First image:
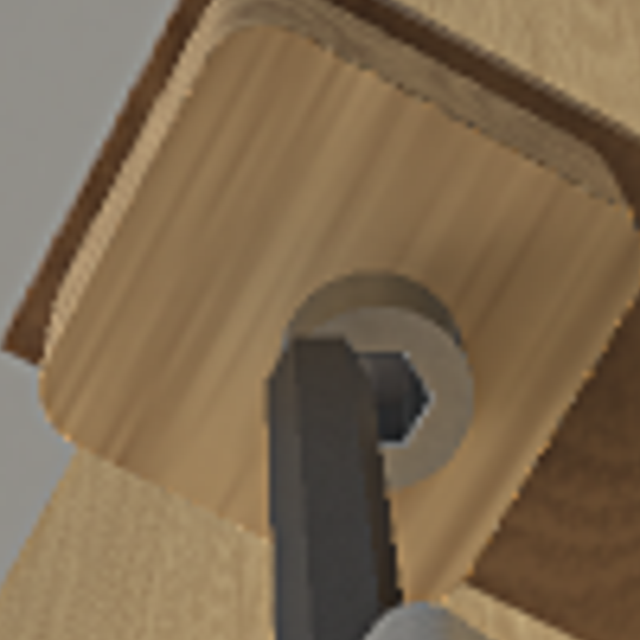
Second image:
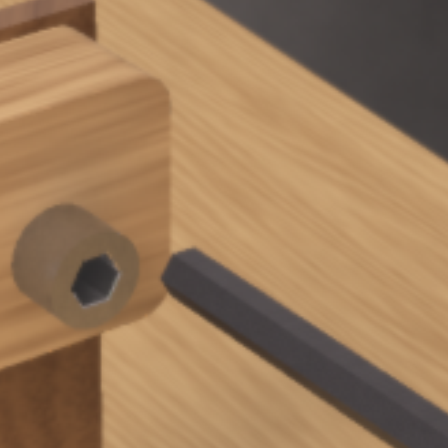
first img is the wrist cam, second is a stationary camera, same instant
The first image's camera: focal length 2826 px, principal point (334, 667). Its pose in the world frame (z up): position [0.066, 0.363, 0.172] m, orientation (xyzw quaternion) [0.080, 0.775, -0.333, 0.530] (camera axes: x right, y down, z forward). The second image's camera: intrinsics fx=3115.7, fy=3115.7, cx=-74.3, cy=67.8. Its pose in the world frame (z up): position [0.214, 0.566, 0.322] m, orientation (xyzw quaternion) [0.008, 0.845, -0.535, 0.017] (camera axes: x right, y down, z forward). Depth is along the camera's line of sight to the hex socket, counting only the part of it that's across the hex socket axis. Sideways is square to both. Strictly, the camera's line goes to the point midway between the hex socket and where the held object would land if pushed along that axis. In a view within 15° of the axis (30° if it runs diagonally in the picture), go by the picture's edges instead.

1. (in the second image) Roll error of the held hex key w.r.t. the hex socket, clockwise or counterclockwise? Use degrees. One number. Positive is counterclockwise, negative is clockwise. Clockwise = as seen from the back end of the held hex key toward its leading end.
-2
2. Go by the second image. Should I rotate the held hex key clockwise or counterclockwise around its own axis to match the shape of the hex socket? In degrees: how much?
counterclockwise, 2°
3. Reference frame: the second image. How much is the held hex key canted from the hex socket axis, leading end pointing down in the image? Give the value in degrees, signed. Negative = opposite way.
0
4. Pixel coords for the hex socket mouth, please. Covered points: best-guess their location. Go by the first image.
(377, 400)
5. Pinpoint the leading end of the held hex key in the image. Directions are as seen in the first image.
(318, 379)
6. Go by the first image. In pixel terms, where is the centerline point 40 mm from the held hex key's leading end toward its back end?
(340, 624)
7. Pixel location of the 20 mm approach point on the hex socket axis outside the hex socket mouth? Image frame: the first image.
(392, 501)
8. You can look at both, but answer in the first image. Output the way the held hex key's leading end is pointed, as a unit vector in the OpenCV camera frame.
[-0.03, -0.39, 0.92]
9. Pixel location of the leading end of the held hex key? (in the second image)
(180, 270)
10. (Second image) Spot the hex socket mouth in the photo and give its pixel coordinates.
(96, 280)
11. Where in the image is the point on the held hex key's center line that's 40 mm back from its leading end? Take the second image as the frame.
(399, 417)
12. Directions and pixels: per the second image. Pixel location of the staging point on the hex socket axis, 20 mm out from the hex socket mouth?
(193, 348)
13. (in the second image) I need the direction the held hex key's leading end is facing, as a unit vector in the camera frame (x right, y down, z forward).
[-0.53, -0.35, 0.78]
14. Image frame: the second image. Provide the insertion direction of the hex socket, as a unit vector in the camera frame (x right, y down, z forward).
[-0.53, -0.35, 0.78]
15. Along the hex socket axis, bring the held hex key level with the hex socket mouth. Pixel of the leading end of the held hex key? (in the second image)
(115, 226)
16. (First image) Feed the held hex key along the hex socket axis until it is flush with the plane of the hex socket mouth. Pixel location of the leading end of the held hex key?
(313, 318)
